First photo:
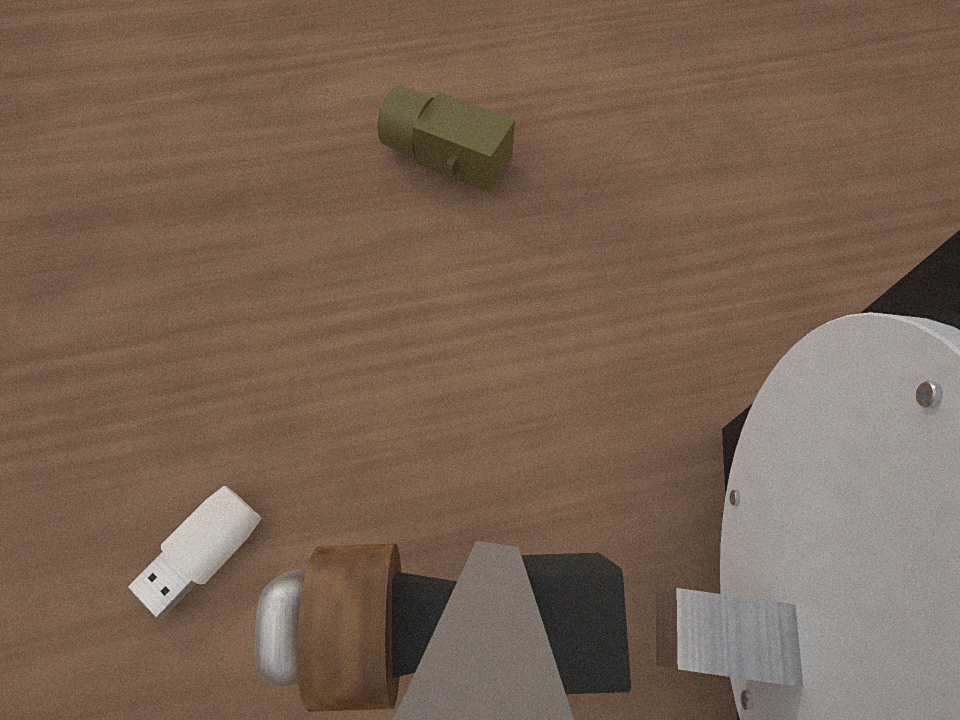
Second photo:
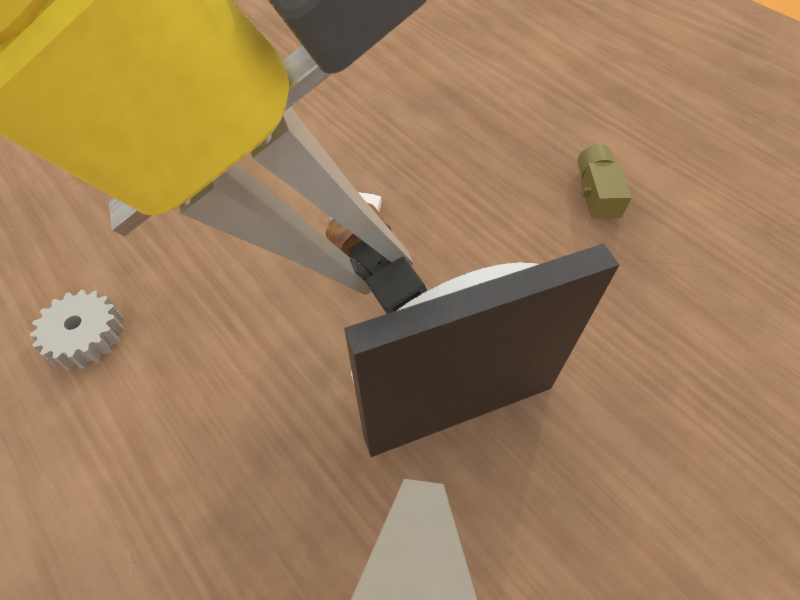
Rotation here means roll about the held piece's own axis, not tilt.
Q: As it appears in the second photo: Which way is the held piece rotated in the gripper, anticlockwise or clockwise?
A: Clockwise
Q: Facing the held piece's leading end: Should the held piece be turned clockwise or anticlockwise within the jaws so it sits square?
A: Anticlockwise
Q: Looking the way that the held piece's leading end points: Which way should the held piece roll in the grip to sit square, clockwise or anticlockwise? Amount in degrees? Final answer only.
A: Clockwise, 14.1°
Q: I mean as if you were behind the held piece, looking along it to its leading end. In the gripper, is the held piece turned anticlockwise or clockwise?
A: Anticlockwise
